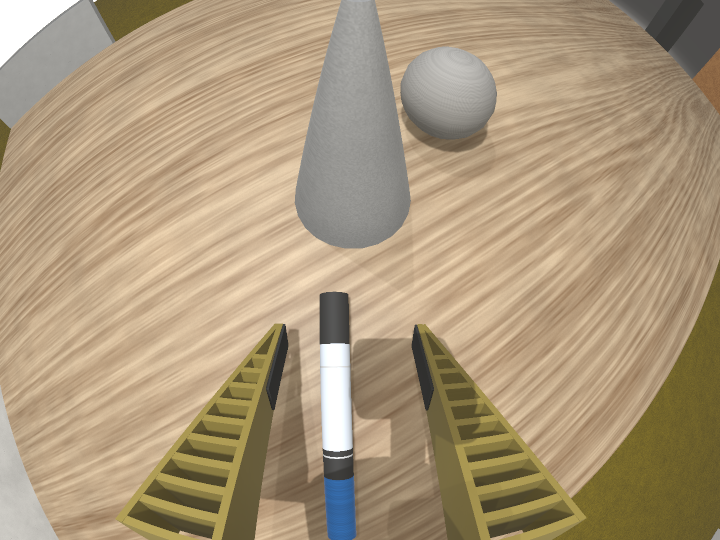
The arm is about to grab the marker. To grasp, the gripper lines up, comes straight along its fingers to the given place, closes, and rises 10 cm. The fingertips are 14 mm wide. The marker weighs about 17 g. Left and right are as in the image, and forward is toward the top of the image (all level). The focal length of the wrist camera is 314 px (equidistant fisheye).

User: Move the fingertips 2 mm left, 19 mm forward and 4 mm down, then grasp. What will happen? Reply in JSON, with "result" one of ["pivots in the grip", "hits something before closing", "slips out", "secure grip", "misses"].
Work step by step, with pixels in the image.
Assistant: Open fingertips: (286, 298) and (406, 299)
Their height above the table: 19 mm
Way in: clear.
The fingers overlap it by 2 mm from their tips.
They meet a corner or a slope.
That's too steep for friction to hold.
Answer: {"result": "slips out"}

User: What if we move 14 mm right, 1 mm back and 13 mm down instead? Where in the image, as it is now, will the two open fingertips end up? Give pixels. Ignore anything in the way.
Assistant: (316, 339) and (432, 338)

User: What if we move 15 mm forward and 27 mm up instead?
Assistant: (276, 292) and (424, 293)

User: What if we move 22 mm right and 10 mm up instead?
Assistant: (330, 334) and (462, 332)
